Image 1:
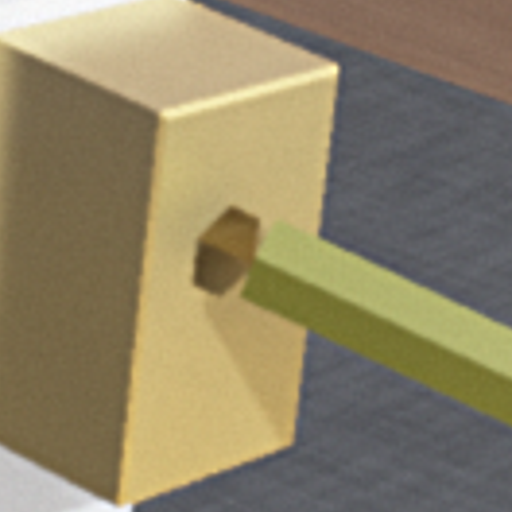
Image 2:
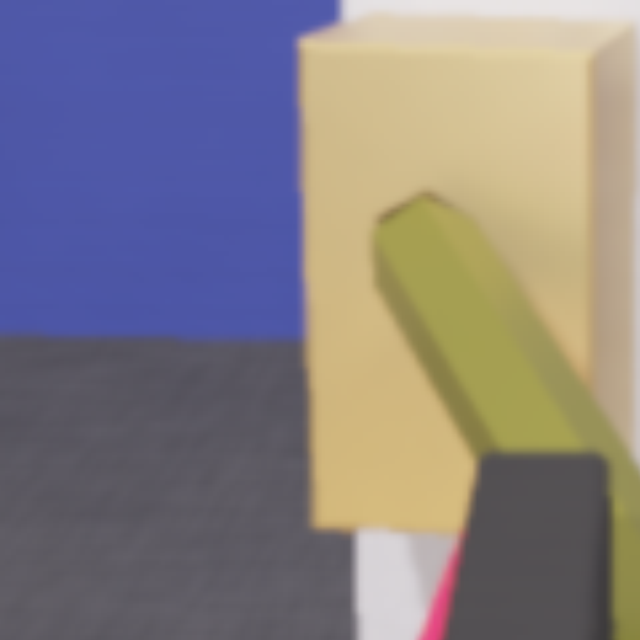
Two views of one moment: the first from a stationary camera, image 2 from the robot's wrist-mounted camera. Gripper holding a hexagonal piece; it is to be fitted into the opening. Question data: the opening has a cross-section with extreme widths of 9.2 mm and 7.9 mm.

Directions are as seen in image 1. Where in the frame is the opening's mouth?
(226, 251)

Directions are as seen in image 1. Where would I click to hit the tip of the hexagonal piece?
(259, 258)

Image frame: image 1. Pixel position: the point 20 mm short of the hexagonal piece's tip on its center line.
(463, 354)

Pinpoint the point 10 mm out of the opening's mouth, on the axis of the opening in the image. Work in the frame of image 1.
(307, 290)

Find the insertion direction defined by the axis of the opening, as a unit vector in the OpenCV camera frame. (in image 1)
[-0.80, -0.32, 0.51]

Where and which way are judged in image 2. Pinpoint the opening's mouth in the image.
(428, 248)

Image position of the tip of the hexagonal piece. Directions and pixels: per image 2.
(422, 250)

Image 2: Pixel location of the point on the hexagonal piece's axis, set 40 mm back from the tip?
(611, 554)

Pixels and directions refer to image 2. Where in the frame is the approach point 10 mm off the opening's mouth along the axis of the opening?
(395, 277)

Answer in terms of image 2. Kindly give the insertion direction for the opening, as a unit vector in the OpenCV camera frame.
[0.11, -0.27, 0.96]

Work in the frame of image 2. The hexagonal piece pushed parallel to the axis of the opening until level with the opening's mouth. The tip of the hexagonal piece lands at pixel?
(433, 240)

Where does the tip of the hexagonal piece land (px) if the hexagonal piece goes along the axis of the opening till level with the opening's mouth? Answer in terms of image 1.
(230, 244)

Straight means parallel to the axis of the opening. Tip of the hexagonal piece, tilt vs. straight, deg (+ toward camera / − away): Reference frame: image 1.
34°

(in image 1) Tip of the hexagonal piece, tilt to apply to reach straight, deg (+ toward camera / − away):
-34°

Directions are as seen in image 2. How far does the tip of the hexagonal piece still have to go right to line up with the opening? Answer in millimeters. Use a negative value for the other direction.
-0.4

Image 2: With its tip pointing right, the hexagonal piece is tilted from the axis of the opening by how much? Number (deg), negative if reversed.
-29
